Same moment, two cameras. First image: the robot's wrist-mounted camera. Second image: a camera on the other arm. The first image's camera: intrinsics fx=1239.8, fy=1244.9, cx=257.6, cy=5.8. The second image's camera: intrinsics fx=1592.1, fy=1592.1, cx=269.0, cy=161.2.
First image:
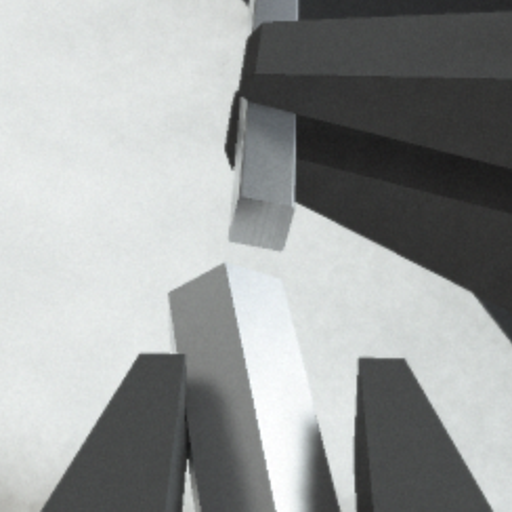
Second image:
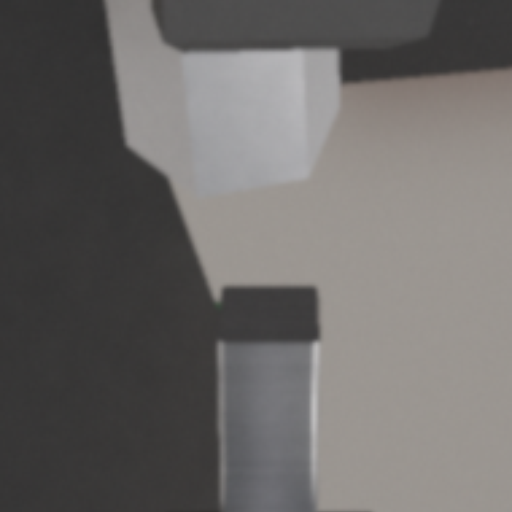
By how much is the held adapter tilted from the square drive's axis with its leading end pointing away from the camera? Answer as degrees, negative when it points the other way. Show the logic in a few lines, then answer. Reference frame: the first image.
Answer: If it were straight, the held adapter would be seen about 42° from end-on
It's seen about 48° from end-on
Its rear end leans 48 - 42 = 6° further from the camera, so its leading end points nearer to the camera
Answer: -6

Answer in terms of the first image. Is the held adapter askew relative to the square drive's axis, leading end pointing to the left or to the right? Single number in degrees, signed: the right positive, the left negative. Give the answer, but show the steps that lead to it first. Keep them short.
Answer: Leading end at (224, 306)
20 mm back along its center line: (258, 474)
If it were straight, that would be at (211, 462)
The difference has a component of 47.6 px to the right
At about 11.3 px/mm, that's 47.6 / 11.3 = 4.2 mm
Its rear end leans asin(4.2 / 20) = 12° that way, so its leading end points to the left
Answer: -12

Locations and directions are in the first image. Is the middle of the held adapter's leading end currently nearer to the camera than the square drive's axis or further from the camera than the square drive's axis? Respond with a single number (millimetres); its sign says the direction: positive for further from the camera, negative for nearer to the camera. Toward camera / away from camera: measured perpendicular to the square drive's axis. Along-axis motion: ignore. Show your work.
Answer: The first image: leading end at (224, 306), square drive at (261, 224)
The second image: leading end at (234, 129), square drive at (269, 313)
Let g be the gap along the axis, d the offset away from the first image's camera, and s the offset to the right in the first image
s ≈ -3.2 mm
In the first image it looks 8.5 mm out along the axis: 0.62 g + 0.79 d + 0.02 s = 8.5
In the second image it looks 11.3 mm out along the axis: 0.82 g - 0.09 d - 0.57 s = 11.3
Solving: g = 11.7 mm, d = 1.6 mm
Answer: +1.6

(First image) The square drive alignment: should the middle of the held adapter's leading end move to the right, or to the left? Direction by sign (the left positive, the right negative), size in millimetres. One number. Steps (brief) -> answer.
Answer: Leading end at (224, 306), square drive at (261, 224)
Gap along the axis ≈ 11.7 mm
Pushed straight on, it lands at (231, 234)
Its miss has a component of 29.4 px to the left
Scale that way ≈ 9.07 px/mm
Offset = 29.4 / 9.07 = 3.2 mm
Answer: -3.2

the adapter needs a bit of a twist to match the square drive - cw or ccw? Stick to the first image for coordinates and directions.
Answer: cw

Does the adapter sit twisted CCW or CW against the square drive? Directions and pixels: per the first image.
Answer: It sits twisted 12° CCW.
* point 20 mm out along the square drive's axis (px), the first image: (254, 355)
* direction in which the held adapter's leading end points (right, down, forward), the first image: [-0.17, -0.54, 0.82]
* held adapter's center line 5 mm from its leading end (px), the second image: (229, 66)
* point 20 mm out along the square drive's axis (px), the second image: (269, 26)
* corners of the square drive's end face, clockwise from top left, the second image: (220, 285), (318, 285), (320, 343), (218, 343)
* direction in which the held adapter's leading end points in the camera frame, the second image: [0.05, 0.74, 0.67]
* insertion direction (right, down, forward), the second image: [0.00, 0.87, 0.49]
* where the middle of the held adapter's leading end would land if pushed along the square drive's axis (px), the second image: (236, 287)

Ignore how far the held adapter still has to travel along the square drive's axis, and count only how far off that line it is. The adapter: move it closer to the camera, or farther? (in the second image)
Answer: Closer
